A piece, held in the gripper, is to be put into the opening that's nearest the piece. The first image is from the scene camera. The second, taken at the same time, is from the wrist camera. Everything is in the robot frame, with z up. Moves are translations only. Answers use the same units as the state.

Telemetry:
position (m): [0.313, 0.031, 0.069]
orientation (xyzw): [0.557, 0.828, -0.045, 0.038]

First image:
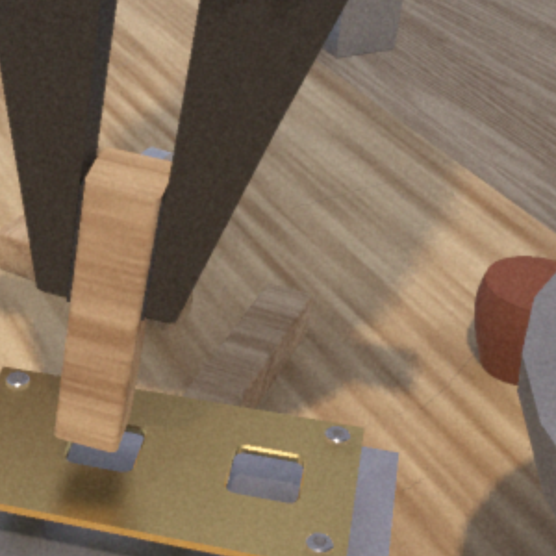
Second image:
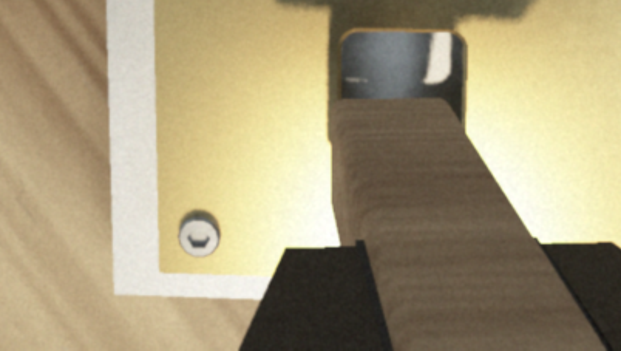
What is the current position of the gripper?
[0.313, 0.031, 0.069]
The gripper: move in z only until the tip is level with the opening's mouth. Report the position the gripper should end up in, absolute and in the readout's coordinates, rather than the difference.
[0.313, 0.031, 0.060]
